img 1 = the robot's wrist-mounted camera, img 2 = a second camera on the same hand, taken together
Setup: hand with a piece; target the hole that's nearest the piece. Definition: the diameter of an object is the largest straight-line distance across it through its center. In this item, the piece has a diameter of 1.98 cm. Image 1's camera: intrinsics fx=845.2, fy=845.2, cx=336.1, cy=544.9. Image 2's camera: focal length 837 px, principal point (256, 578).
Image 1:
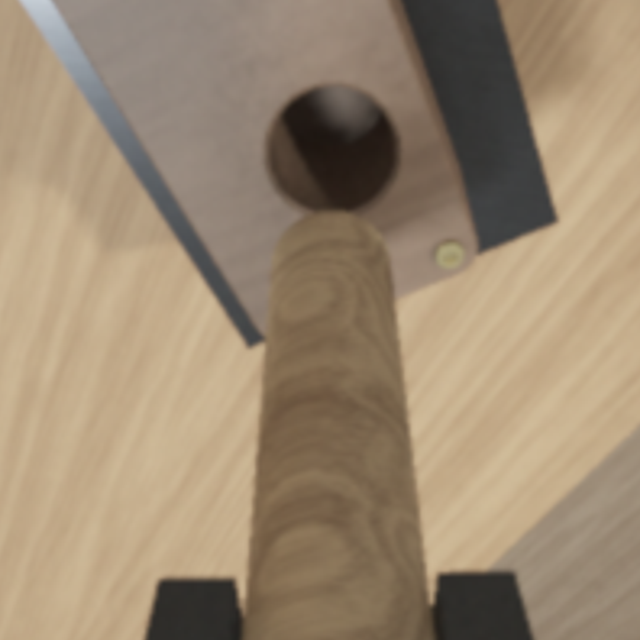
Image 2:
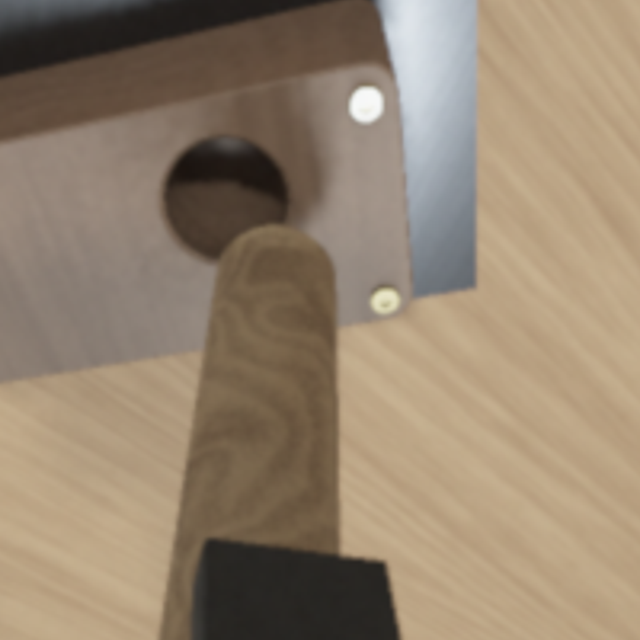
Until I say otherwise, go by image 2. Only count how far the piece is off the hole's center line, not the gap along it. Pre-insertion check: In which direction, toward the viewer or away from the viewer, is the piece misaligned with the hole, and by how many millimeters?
Away from the viewer, 2.2 mm
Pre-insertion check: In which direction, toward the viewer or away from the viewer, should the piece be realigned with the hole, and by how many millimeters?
Toward the viewer, 2.2 mm
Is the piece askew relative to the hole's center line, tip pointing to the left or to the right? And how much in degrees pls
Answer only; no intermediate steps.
Right, 2.1 deg
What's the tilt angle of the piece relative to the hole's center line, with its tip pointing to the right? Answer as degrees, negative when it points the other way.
2.1
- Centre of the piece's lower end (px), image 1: (331, 269)
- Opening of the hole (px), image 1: (332, 156)
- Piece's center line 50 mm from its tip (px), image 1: (335, 472)
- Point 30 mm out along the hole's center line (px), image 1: (335, 246)
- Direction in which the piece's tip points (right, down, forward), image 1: [-0.01, -0.73, 0.69]
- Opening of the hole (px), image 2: (226, 205)
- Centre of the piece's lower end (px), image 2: (275, 284)
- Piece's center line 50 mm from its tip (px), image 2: (260, 501)
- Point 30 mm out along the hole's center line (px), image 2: (218, 300)
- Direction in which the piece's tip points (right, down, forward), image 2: [0.05, -0.77, 0.64]
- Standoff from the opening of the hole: 20.9 mm
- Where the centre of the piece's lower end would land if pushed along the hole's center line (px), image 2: (276, 220)
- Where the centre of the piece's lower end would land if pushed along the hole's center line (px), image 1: (329, 207)
